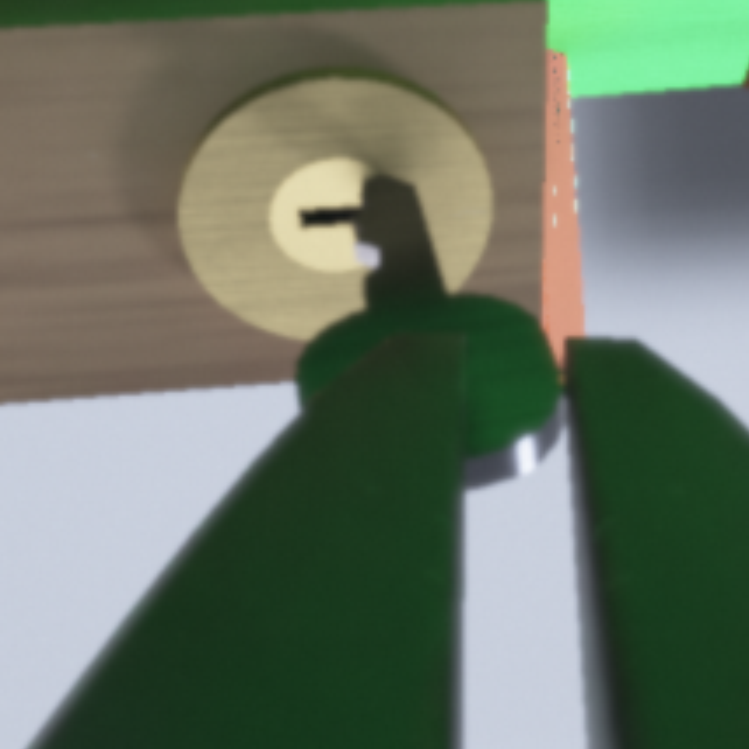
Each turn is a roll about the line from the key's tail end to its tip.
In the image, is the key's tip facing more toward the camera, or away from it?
Away
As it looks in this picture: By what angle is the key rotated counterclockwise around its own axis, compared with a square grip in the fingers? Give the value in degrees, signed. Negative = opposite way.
6
